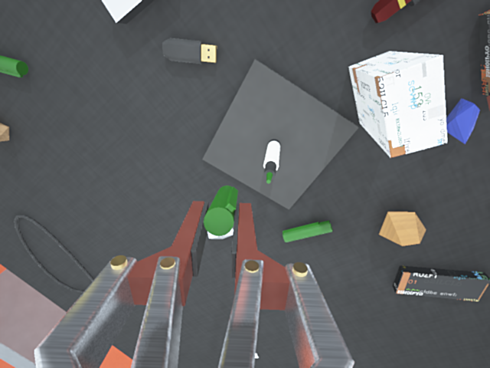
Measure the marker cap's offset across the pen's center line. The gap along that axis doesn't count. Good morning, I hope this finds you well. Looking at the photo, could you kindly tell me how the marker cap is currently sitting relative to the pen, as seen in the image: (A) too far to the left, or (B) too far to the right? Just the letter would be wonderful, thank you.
A
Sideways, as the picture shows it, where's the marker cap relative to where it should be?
Too far left
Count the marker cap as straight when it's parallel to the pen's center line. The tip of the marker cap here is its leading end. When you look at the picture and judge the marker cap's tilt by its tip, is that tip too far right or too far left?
The tip is too far left.
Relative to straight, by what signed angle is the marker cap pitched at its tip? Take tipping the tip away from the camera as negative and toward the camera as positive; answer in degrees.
-21°
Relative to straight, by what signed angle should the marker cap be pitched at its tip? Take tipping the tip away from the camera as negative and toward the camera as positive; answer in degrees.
+21°
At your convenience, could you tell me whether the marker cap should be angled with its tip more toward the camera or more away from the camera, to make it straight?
Toward
